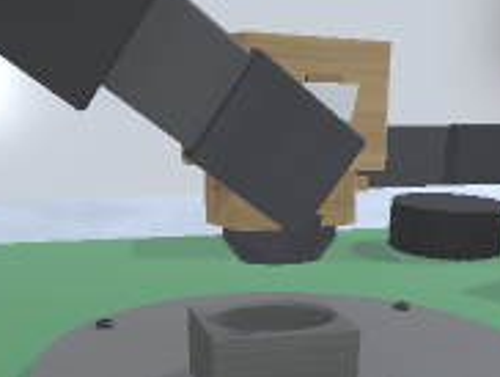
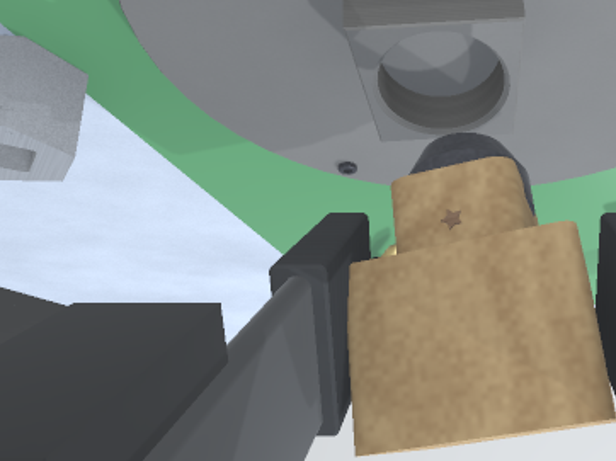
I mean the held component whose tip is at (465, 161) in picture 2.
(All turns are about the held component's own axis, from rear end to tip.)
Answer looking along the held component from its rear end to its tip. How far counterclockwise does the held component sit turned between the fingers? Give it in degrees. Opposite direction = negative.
12.6
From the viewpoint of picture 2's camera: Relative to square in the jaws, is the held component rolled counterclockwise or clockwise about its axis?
counterclockwise
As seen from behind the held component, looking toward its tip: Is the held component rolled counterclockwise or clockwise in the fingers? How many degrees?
counterclockwise, 12.6°
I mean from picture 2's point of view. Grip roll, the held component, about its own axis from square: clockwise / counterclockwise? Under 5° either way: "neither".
counterclockwise
